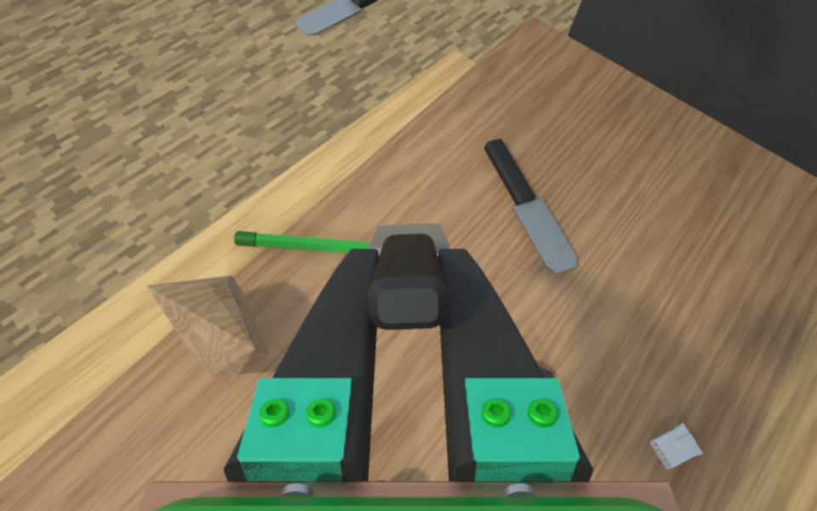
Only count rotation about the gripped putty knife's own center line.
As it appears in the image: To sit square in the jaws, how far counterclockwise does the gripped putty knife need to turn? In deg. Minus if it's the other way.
-2

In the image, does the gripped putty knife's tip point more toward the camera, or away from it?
away

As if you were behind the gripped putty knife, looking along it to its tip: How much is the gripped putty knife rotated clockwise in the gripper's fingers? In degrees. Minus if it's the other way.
-2
